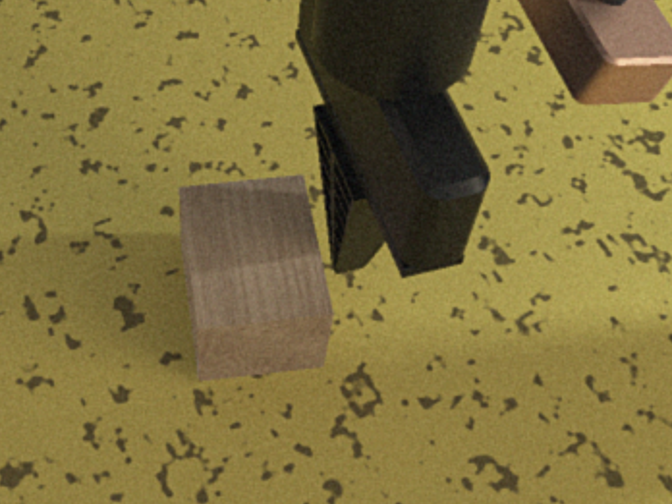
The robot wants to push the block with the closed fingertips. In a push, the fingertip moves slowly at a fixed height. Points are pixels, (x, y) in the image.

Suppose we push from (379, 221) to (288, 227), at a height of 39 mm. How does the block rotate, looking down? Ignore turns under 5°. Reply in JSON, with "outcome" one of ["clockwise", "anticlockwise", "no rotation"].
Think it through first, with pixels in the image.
In the image, it goes mostly left.
The center of mass is at (251, 277). Projected to the push's height, it's at (252, 257).
The push's line passes above the center of mass.
Pushing left, above the center of mass, turns it counterclockwise.
Answer: {"outcome": "anticlockwise"}
